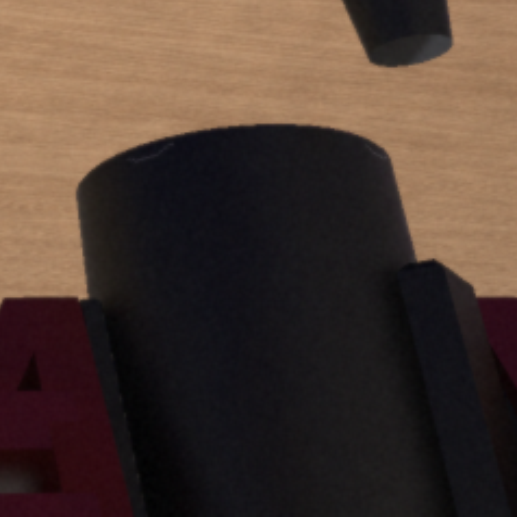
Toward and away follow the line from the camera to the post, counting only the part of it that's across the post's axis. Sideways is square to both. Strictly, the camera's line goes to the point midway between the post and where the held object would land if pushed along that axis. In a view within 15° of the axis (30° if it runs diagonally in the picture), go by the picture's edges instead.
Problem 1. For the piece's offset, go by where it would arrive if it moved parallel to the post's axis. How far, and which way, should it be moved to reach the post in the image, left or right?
12.3 mm right

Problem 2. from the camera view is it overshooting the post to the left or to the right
to the left

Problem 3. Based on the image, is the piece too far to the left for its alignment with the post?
Yes

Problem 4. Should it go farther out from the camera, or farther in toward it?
Farther in toward the camera, 9.3 mm.

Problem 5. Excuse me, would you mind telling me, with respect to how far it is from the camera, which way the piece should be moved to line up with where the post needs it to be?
Nearer the camera

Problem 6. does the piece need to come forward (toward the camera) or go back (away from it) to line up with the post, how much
forward, 9.3 mm

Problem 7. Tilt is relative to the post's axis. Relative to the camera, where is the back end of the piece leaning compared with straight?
Toward the camera

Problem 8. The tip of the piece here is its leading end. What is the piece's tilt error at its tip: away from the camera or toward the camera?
The tip is off by 2° away from the camera.
